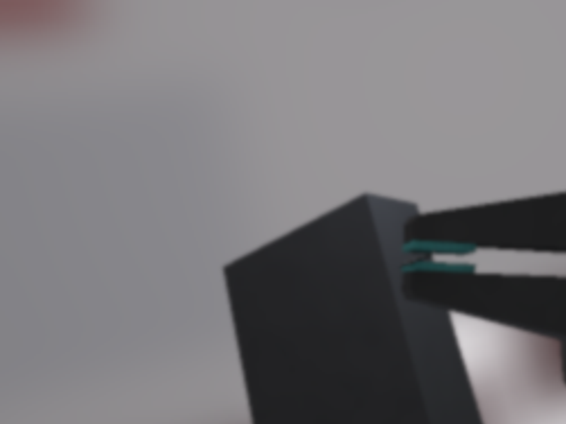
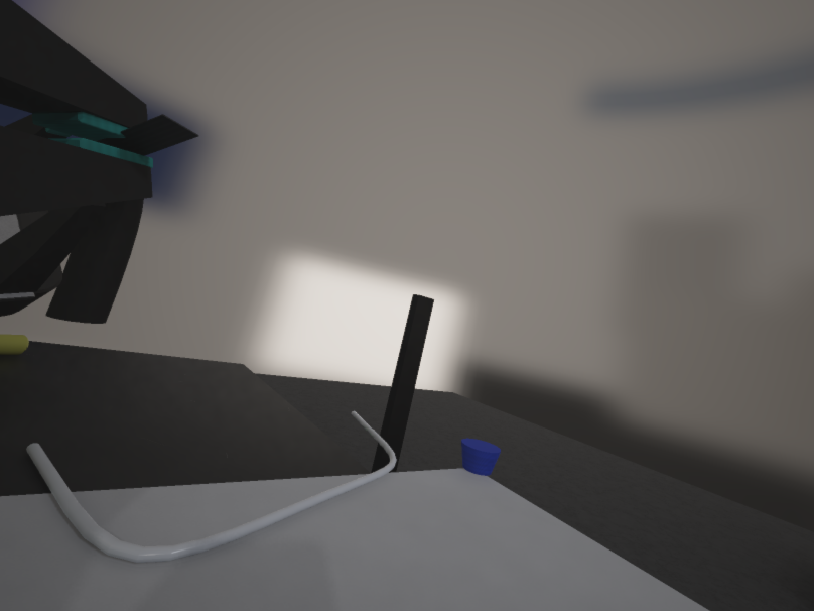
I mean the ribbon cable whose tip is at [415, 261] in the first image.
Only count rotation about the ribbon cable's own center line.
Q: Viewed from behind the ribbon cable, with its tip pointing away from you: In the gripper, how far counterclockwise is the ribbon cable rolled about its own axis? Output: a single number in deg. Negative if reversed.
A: -19

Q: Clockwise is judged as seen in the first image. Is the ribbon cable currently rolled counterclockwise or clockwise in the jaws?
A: Counterclockwise

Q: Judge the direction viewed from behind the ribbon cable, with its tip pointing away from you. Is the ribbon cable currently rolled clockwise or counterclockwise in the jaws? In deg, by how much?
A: 19° clockwise

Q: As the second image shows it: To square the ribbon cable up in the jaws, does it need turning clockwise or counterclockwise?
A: Counterclockwise
